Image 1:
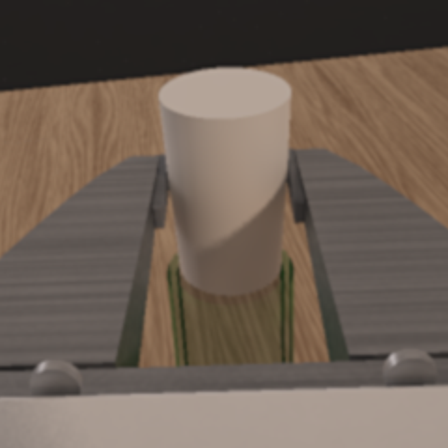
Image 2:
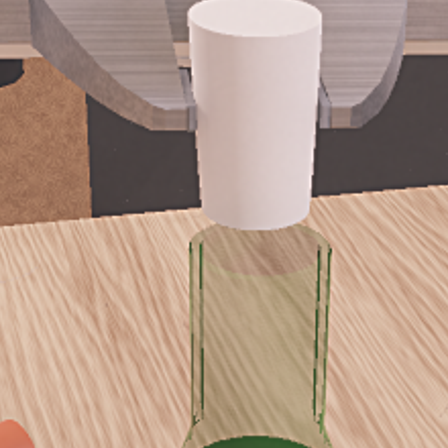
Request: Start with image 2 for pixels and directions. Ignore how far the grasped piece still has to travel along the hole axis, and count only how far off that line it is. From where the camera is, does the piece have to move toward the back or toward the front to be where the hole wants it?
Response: front
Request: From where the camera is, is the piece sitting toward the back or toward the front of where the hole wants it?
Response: back
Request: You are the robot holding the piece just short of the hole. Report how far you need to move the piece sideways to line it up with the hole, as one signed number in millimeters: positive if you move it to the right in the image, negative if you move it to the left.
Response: +1 mm
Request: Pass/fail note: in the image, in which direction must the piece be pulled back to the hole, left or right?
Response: Right
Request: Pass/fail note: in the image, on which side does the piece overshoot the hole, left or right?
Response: Left
